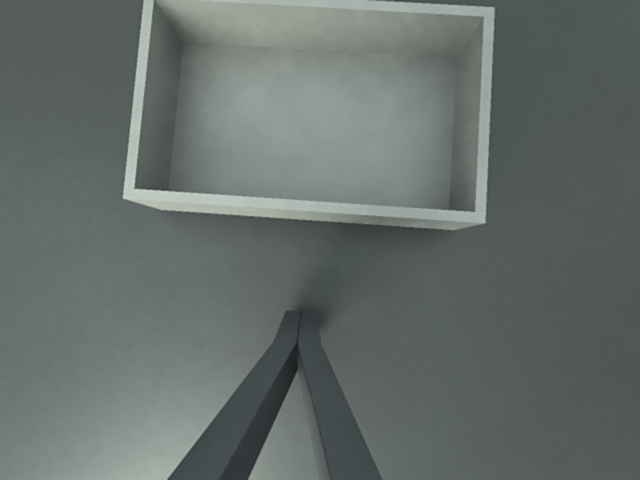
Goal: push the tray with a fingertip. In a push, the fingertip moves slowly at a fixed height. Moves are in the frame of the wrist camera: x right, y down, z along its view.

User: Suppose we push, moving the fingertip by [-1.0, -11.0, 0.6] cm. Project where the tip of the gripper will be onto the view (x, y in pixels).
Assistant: [281, 87]

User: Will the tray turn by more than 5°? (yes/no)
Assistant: yes
